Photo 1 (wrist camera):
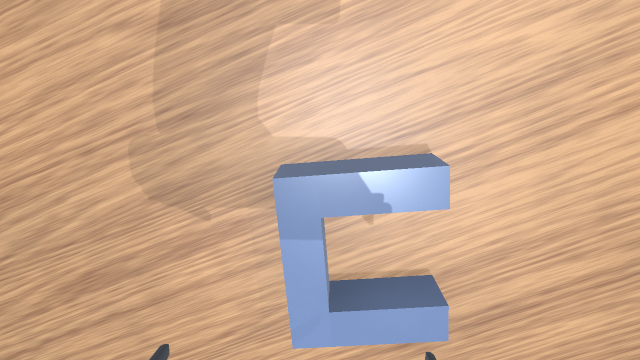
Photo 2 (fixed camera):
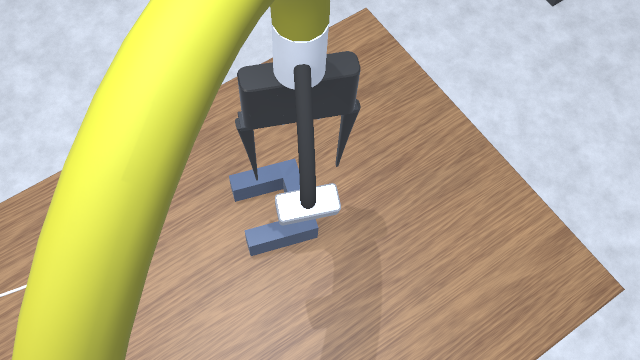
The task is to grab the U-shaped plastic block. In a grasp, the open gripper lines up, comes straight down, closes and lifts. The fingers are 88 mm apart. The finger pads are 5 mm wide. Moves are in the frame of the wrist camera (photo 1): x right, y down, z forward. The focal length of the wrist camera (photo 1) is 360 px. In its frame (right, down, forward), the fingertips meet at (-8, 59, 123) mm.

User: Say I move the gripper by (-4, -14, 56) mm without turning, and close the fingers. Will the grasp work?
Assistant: No

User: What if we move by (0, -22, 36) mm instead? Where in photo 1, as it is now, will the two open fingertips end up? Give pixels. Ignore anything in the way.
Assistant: (203, 261) and (401, 266)

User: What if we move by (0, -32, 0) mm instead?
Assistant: (170, 256) and (426, 263)

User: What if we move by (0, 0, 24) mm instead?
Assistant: (193, 321) and (407, 328)
